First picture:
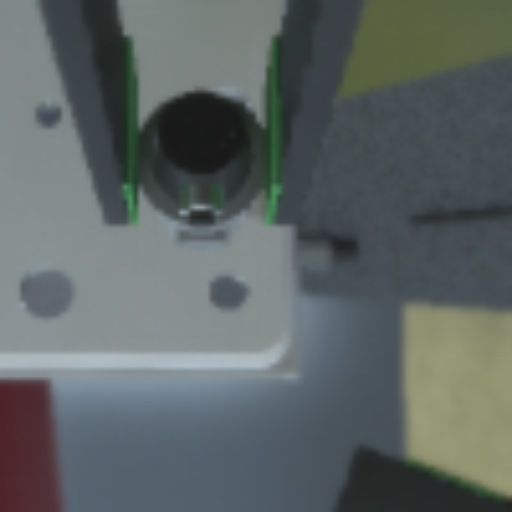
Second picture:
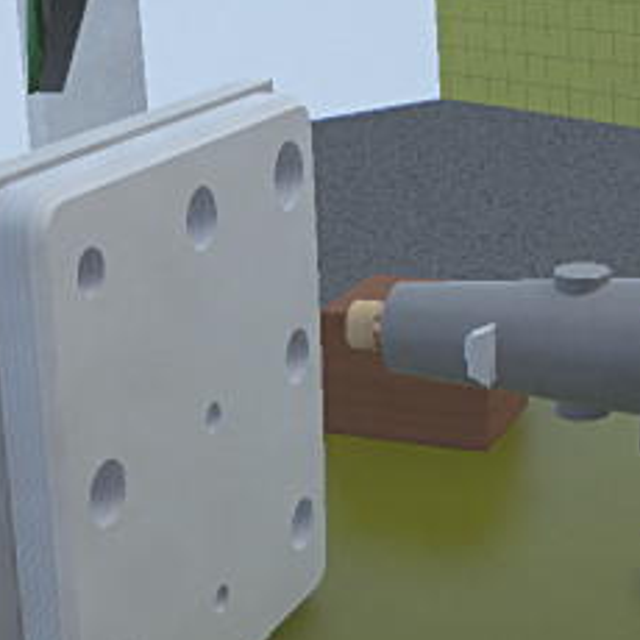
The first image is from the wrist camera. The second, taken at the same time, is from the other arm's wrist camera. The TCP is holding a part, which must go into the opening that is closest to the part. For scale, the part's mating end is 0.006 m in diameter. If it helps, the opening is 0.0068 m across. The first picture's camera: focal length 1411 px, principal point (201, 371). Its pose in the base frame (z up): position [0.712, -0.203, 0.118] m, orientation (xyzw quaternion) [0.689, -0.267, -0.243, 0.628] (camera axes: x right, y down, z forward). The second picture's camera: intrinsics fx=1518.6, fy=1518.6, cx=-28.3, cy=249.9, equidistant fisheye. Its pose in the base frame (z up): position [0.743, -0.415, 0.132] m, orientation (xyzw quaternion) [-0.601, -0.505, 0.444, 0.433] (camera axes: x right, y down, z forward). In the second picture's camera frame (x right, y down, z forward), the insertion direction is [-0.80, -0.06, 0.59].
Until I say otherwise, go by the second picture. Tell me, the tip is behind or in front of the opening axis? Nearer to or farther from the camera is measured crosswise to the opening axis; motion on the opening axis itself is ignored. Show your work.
Tip at (354, 323), opening at (91, 271)
Gap along the axis ≈ 35.6 mm
Pushed straight in, it lands at (109, 301)
Its miss has a component of 20.6 px away from the viewer
Scale that way ≈ 3.89 px/mm
Offset = 20.6 / 3.89 = 5.3 mm
Answer: Behind

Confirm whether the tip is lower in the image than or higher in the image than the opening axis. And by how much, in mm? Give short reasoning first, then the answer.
Tip at (354, 323), opening at (91, 271)
Gap along the axis ≈ 35.6 mm
Pushed straight in, it lands at (109, 301)
Its miss has a component of 27.9 px toward the bottom of the picture
Scale that way ≈ 7.51 px/mm
Offset = 27.9 / 7.51 = 3.7 mm
Answer: 3.7 mm lower
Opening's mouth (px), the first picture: (228, 291)
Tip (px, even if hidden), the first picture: (203, 221)
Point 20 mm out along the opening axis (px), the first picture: (228, 272)
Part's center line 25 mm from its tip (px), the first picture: (202, 186)
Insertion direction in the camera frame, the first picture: [0.01, 0.09, 1.00]
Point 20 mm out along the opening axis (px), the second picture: (226, 282)
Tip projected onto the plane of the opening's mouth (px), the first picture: (205, 262)
